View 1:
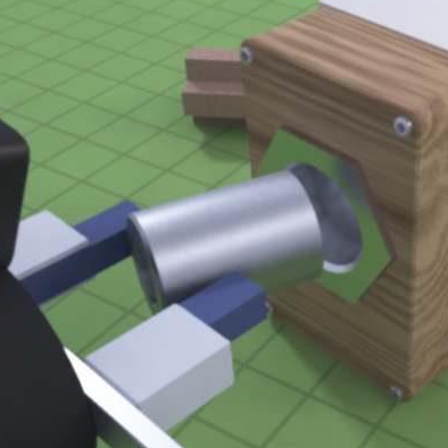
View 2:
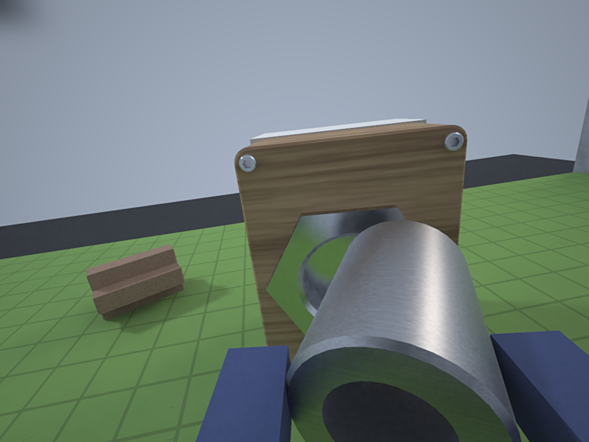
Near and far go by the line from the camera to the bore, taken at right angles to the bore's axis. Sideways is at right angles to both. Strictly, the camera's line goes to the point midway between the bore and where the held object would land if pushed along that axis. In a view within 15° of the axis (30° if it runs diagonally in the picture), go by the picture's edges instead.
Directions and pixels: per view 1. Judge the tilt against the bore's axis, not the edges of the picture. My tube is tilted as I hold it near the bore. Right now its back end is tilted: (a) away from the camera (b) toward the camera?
a
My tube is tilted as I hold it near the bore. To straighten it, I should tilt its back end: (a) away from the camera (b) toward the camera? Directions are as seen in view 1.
b
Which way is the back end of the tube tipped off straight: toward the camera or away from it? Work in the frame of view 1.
The back end is tipped away from the camera.
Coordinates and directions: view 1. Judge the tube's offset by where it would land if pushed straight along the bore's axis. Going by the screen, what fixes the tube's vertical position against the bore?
Bring it lower
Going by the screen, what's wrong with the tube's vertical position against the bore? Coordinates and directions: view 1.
It's high
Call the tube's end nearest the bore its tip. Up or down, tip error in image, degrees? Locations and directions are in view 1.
Down 13.5°
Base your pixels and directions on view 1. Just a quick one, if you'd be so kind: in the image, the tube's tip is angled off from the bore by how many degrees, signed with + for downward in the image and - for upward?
+13.5°
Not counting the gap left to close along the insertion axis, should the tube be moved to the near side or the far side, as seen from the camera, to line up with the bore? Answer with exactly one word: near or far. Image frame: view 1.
far
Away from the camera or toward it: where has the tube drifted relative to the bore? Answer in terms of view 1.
Toward it
